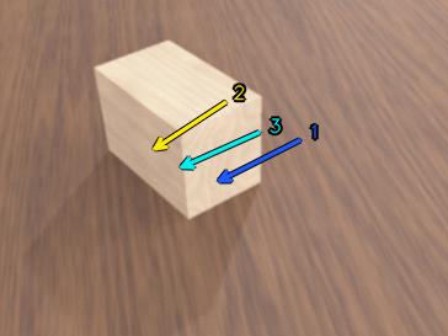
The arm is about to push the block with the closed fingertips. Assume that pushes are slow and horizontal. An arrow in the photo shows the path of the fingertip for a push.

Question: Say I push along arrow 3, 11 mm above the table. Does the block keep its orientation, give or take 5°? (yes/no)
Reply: no
